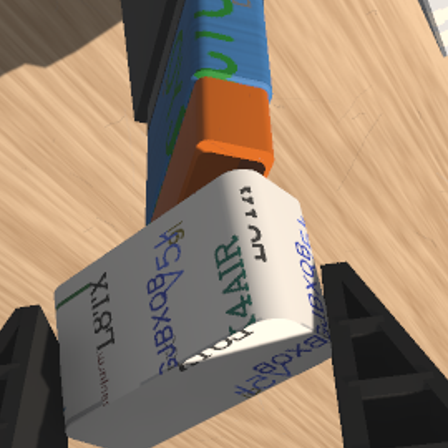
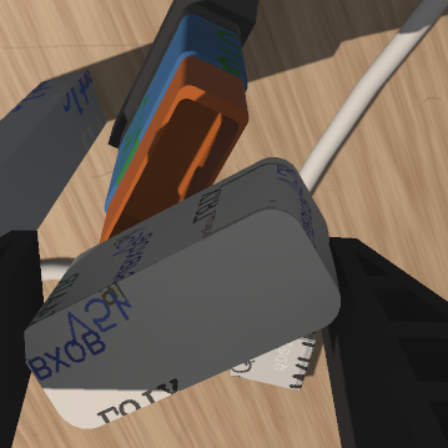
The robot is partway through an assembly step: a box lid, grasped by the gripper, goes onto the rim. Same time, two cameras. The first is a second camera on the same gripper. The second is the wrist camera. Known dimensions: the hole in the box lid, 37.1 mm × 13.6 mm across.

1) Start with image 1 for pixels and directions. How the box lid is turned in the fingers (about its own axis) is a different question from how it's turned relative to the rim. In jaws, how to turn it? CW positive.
+30.9°

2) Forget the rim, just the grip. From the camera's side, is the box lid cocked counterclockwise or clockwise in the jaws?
counterclockwise

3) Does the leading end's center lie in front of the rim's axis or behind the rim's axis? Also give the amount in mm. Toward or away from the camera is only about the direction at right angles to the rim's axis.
4.9 mm in front

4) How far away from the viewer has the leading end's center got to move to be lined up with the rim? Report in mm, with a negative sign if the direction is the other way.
+4.9

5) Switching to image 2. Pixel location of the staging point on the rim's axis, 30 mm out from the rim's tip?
(159, 301)

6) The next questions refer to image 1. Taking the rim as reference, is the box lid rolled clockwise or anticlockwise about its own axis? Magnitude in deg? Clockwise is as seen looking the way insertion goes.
33.0° clockwise

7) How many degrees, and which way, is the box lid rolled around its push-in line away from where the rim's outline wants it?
33.0° clockwise.

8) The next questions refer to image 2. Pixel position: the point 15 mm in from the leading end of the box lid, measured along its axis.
(182, 294)

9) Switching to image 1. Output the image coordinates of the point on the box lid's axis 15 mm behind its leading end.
(186, 338)

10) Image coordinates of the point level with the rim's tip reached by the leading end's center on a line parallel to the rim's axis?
(172, 208)

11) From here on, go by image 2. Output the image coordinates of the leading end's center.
(194, 251)

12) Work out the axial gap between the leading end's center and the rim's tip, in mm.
9.5

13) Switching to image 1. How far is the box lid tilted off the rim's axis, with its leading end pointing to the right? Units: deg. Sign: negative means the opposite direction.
-7.7

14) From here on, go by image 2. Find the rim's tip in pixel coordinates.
(169, 189)

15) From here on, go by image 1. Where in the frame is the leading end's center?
(171, 252)

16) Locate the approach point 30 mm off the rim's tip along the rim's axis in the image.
(210, 382)

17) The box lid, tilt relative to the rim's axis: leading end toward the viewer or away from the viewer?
Toward

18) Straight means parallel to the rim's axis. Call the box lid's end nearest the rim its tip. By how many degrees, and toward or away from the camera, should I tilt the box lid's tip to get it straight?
8.9 degrees, away from the camera.

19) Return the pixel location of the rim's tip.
(205, 230)

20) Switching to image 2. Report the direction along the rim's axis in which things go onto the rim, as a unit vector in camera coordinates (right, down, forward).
[0.04, -0.42, 0.91]

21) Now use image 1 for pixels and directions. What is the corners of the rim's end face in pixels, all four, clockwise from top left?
(199, 137), (277, 153), (211, 306), (145, 295)

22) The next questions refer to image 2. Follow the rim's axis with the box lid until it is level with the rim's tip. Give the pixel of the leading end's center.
(195, 220)

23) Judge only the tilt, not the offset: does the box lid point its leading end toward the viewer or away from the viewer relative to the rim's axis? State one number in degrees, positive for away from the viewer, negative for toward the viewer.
+9.8

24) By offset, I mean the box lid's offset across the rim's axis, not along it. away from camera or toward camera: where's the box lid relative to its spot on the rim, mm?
away from camera, 5.6 mm

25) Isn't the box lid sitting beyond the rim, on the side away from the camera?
Yes

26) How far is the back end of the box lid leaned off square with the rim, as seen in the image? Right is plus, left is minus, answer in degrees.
-6.5°

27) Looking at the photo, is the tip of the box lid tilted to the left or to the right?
To the right.
